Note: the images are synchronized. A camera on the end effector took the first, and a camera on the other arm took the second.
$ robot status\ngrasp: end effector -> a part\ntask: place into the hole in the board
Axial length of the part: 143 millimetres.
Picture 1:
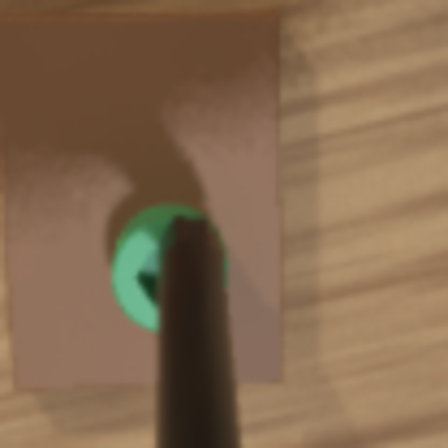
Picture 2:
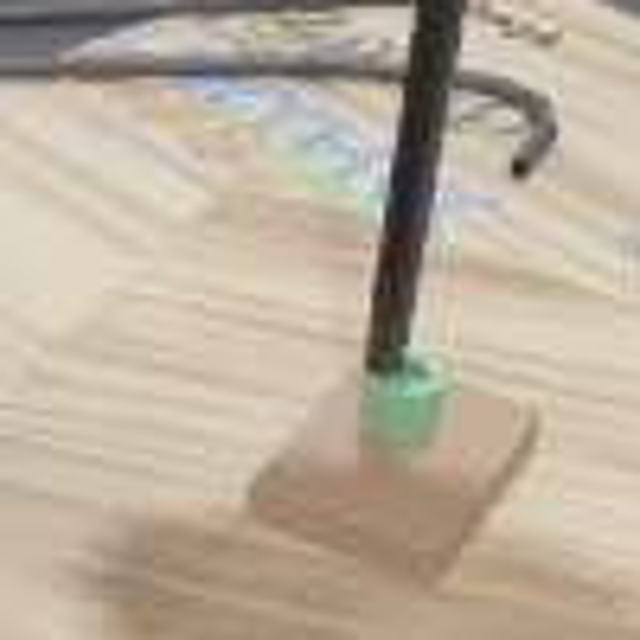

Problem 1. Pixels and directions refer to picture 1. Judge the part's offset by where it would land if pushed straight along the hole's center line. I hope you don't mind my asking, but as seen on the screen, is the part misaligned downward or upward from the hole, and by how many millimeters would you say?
Upward, 4 mm
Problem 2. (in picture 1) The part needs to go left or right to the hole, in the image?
Left
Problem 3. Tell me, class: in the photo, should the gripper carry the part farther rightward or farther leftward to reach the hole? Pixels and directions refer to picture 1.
It should carry it farther leftward.
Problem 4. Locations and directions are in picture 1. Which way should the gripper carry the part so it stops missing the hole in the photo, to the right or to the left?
It should carry it to the left.
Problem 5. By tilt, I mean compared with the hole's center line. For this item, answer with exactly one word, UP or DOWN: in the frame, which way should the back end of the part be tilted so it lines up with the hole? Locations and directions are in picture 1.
UP
